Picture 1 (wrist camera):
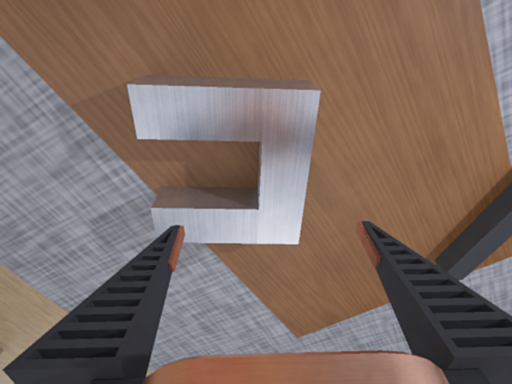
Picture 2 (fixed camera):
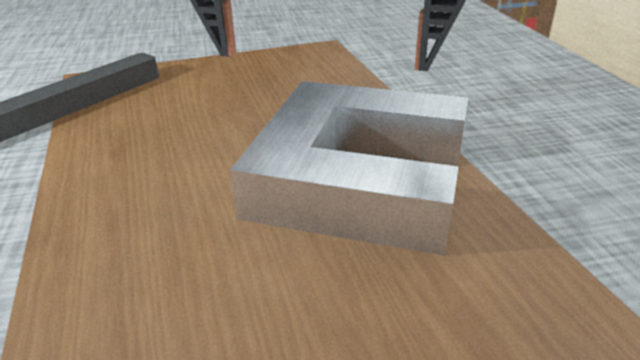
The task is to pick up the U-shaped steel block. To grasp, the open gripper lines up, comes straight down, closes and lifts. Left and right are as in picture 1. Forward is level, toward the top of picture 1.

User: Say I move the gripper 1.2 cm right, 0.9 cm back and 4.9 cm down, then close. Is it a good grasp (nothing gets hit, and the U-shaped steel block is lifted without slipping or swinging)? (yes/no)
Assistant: no

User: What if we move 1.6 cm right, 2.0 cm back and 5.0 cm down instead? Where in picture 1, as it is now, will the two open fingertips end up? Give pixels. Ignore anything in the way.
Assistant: [222, 208] and [351, 206]

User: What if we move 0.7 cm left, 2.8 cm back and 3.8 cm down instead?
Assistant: [190, 226] and [323, 223]

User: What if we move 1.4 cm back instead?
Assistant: [187, 248] and [352, 244]

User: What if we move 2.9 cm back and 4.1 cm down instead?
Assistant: [200, 225] and [331, 222]

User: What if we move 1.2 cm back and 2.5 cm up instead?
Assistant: [178, 280] and [368, 275]

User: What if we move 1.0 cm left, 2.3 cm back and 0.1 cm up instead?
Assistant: [172, 261] and [333, 257]

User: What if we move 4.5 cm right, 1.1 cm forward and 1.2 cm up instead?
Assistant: [265, 226] and [454, 222]

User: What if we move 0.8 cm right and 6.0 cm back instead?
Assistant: [208, 299] and [352, 295]
